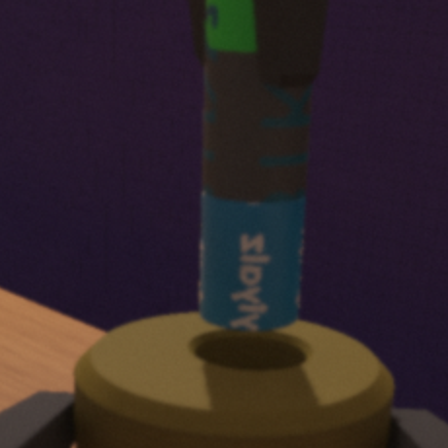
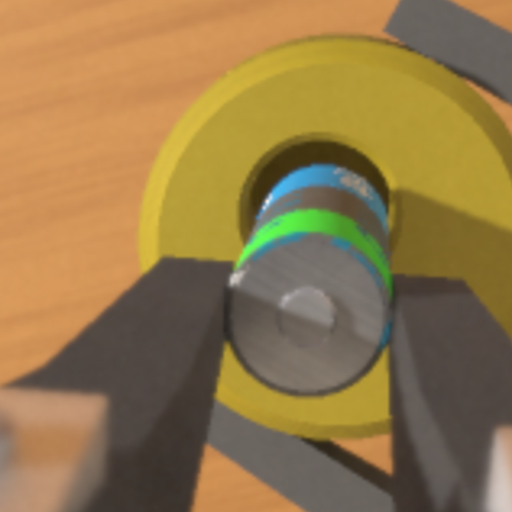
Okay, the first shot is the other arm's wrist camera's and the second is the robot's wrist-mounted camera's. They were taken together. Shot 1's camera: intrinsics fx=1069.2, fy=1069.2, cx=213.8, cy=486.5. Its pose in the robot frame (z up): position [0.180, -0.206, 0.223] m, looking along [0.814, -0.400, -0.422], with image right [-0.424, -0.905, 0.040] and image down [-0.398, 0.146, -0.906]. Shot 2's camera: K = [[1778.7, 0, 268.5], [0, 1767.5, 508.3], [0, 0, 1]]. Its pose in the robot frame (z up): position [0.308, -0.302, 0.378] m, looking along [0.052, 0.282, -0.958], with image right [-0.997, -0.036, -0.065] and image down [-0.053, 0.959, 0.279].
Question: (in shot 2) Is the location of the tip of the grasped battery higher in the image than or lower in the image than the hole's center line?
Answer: Lower
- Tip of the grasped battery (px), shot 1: x=248, y=317
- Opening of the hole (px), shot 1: x=250, y=348
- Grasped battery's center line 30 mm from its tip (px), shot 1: x=258, y=99
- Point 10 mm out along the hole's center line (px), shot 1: x=254, y=282
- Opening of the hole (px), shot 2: x=320, y=215
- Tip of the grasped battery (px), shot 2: x=323, y=230
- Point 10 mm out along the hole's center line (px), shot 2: x=319, y=228
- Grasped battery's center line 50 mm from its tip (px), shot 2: x=307, y=316
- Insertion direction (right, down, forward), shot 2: [0.04, -0.29, 0.96]
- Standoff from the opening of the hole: 4.9 mm
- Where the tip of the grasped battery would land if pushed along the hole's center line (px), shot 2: x=324, y=223
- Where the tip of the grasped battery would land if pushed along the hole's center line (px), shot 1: x=246, y=350
